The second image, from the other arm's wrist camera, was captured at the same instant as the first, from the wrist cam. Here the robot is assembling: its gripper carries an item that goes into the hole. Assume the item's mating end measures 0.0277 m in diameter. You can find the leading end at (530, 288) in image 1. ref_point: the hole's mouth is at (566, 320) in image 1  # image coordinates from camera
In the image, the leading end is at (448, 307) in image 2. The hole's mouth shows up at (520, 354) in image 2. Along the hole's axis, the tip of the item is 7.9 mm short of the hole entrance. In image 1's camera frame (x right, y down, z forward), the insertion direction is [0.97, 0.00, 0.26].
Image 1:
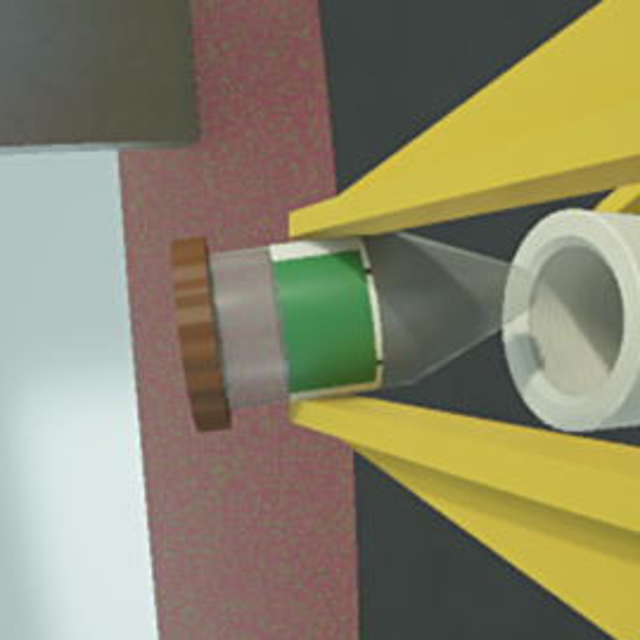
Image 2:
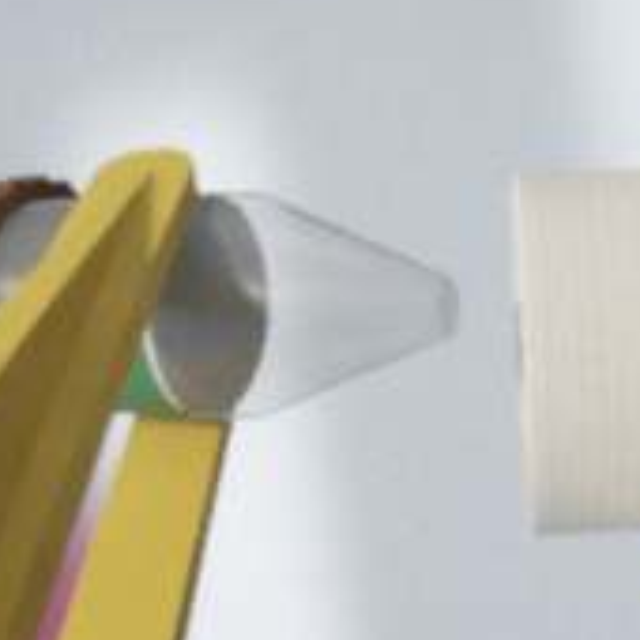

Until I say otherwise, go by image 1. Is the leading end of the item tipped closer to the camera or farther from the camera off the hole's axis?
closer
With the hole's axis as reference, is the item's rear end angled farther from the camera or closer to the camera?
farther
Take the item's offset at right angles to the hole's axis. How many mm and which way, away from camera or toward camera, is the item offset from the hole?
1.3 mm away from the camera.
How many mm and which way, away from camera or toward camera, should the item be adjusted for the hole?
1.3 mm toward the camera.
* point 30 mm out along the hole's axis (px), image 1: (434, 321)
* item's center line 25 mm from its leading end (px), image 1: (400, 306)
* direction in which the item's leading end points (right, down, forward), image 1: [0.99, -0.14, -0.07]
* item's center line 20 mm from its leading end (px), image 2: (293, 306)
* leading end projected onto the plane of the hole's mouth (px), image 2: (518, 304)
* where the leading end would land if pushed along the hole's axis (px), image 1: (561, 288)
